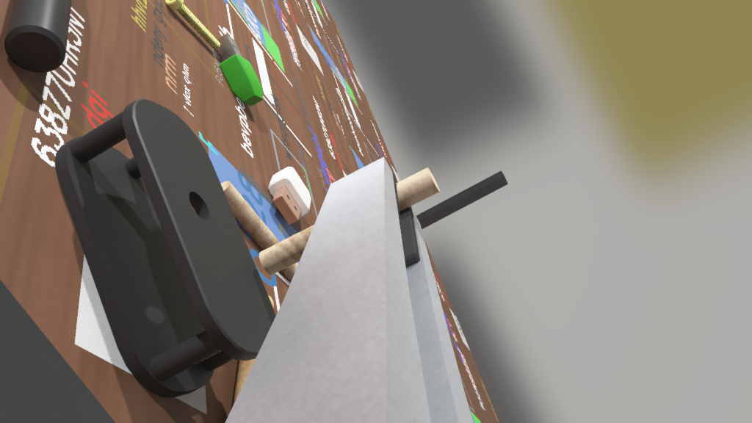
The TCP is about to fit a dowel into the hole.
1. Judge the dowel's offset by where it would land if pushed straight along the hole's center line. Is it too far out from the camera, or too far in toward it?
Too far out from the camera, 10.5 mm.
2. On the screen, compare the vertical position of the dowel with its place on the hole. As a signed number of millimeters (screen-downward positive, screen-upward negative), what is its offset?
+18.3 mm
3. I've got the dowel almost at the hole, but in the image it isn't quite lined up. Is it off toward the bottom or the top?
bottom
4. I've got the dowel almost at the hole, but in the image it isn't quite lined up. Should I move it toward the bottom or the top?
top
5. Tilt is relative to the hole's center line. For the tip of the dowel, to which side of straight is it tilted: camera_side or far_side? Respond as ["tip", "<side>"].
["tip", "far_side"]
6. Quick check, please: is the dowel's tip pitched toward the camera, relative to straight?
No
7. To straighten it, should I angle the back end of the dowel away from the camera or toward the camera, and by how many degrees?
Away from the camera, 2 degrees
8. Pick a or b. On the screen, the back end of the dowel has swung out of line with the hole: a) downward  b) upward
a
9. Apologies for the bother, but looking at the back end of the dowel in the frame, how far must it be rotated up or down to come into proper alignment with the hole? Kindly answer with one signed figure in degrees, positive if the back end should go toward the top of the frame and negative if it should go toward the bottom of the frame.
+2°
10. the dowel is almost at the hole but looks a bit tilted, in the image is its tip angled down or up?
its tip is angled up.
